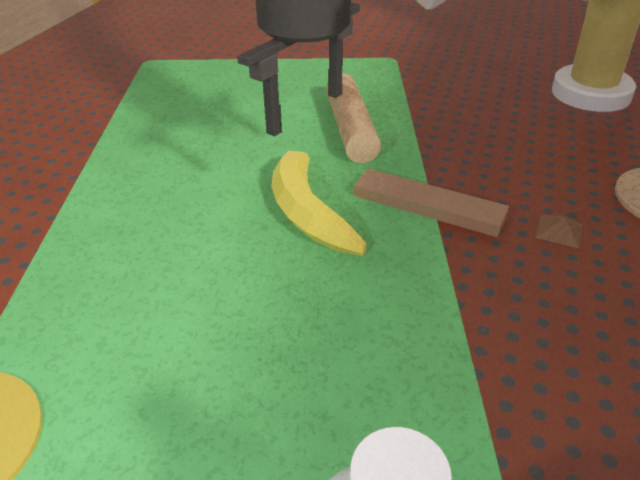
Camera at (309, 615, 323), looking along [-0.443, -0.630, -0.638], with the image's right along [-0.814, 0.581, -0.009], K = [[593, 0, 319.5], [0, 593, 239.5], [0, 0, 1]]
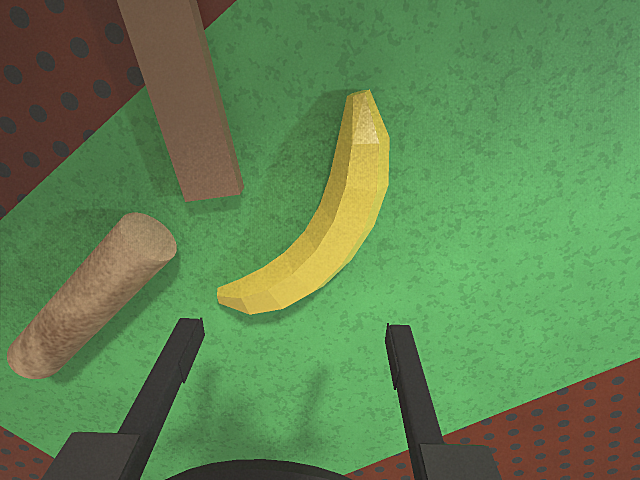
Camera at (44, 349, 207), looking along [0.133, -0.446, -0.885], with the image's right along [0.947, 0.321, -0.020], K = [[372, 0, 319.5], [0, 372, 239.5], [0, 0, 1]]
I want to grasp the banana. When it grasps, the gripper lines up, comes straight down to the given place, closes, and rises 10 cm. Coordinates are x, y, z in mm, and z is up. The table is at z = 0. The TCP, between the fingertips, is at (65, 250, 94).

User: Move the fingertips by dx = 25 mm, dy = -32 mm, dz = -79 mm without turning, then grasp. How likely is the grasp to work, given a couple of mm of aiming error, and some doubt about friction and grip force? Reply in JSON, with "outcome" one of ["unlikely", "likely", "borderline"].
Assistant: {"outcome": "unlikely"}

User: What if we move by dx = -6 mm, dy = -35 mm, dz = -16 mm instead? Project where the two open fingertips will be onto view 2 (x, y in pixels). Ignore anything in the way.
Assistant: (188, 354) and (339, 359)

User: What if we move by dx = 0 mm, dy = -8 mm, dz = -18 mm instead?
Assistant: (212, 312) and (373, 317)
